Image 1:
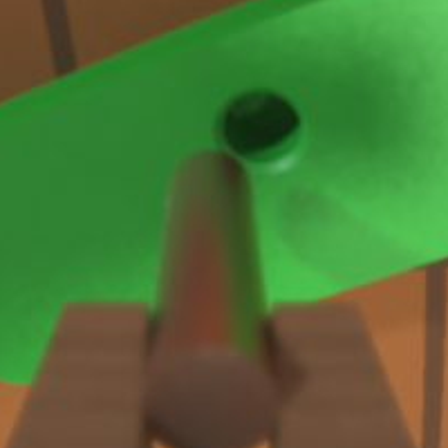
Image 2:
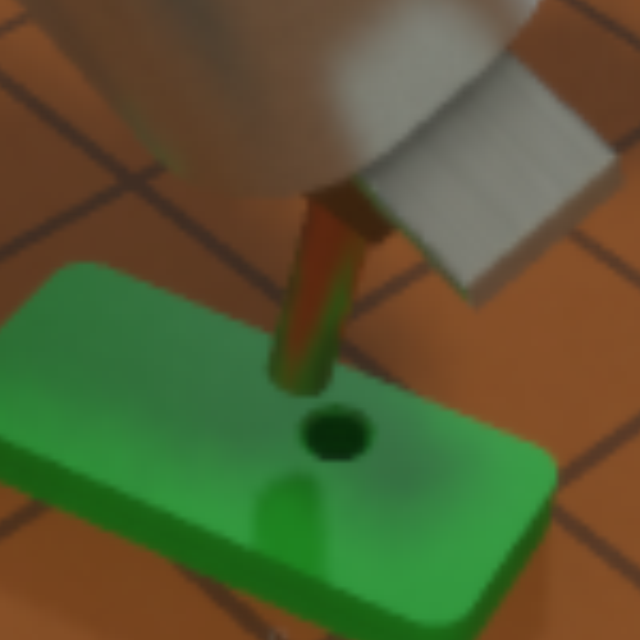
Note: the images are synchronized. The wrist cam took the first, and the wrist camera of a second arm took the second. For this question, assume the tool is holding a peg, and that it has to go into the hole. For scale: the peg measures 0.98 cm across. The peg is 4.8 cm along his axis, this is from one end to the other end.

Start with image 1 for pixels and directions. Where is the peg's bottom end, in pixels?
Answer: (210, 189)
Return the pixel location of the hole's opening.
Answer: (261, 132)
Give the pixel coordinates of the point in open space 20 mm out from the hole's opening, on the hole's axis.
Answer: (252, 216)
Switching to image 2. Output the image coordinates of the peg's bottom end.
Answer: (298, 374)
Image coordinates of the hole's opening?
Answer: (336, 433)
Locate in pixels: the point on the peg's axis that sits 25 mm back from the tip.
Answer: (335, 239)
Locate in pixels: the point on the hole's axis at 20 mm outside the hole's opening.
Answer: (336, 333)
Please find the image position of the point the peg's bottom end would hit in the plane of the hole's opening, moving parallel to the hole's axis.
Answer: (299, 419)
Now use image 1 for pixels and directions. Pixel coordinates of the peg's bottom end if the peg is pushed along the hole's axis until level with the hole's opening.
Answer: (217, 152)
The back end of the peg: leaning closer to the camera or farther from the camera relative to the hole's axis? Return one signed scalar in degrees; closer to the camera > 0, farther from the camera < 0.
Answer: 12
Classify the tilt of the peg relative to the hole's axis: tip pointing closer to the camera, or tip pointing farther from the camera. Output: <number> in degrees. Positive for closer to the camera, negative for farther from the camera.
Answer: -12
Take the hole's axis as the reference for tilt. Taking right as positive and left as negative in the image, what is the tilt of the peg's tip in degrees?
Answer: -4°
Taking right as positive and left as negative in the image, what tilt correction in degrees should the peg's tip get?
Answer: 4°
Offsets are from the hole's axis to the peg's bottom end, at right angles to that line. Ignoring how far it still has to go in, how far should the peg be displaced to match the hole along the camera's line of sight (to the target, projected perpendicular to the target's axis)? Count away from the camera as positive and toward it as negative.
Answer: -4 mm
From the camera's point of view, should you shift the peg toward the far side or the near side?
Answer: The near side
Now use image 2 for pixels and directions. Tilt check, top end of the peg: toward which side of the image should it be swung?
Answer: Left
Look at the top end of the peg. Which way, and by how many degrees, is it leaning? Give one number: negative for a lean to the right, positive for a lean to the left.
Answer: -13°
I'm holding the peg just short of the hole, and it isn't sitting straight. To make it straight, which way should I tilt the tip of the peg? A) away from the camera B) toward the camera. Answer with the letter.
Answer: A
